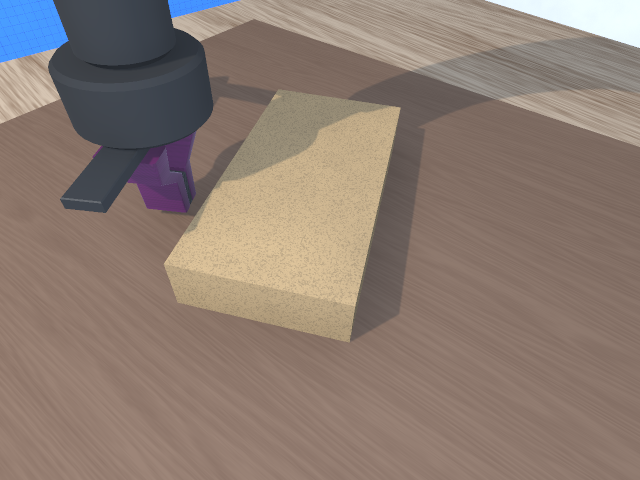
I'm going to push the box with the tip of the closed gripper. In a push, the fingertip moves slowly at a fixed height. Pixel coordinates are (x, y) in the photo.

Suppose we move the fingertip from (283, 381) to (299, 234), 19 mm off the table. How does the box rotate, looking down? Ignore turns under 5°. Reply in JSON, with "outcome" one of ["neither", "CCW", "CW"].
{"outcome": "neither"}
